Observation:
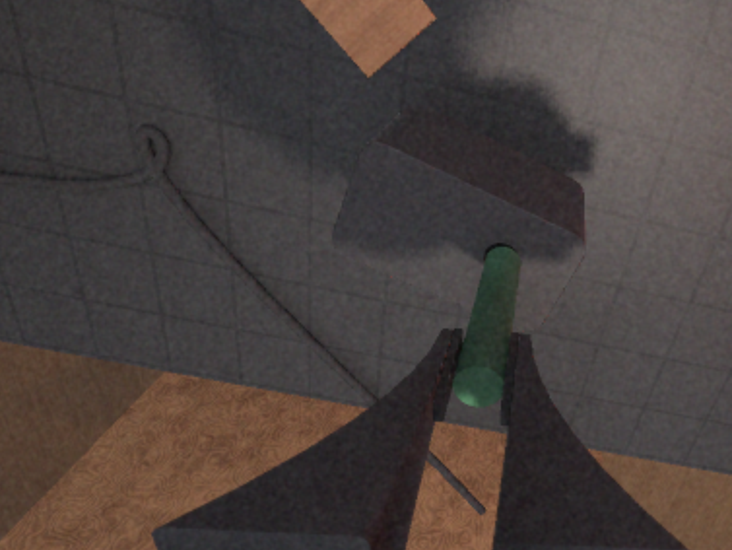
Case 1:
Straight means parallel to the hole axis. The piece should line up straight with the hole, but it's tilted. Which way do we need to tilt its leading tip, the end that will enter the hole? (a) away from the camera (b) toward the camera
b

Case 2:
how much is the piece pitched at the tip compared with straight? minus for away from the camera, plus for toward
-3.4°
